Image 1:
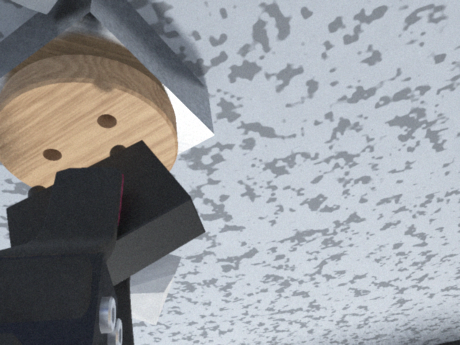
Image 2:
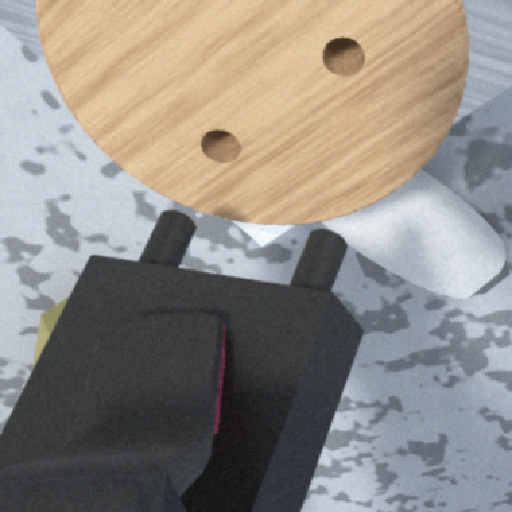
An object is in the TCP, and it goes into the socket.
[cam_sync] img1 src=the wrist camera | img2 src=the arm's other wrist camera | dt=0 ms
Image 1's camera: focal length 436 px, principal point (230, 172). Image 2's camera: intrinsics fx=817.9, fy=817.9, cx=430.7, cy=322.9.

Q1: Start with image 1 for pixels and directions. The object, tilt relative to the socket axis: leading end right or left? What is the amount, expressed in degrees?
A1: 13 degrees left
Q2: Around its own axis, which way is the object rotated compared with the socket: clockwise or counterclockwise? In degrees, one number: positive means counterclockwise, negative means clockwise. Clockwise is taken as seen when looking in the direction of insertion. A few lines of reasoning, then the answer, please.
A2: Across its leading end, its midline runs from (28, 197) to (126, 148)
Matched to the socket, that would run from (42, 210) to (115, 134)
So it's rolled about 21° clockwise
Answer: -21
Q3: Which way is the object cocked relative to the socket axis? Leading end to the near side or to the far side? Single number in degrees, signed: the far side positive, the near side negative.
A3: 27
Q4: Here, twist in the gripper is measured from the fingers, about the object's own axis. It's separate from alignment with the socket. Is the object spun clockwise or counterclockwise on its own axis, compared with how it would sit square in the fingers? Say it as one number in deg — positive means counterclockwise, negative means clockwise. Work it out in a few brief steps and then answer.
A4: Across its leading end, its midline runs from (28, 197) to (126, 148)
Square in the fingers, that would run from (24, 189) to (129, 156)
So it's rolled about 11° counterclockwise
Answer: 11
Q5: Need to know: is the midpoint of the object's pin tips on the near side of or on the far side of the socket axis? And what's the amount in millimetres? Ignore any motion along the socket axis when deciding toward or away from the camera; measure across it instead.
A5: 8.1 mm to the near side
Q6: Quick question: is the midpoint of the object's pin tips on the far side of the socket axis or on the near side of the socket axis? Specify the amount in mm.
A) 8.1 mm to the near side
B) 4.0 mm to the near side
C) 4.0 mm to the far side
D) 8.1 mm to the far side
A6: A
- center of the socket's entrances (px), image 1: (78, 138)
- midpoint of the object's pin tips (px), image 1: (78, 172)
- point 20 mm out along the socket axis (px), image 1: (73, 182)
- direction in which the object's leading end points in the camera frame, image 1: [-0.46, -0.41, 0.78]
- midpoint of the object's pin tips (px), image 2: (252, 226)
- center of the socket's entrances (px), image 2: (279, 103)
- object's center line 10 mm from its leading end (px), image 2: (227, 285)
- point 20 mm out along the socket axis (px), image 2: (269, 177)
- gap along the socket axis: 22.1 mm
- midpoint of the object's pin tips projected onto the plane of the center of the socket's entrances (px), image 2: (265, 143)
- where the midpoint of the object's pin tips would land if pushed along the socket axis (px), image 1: (84, 123)
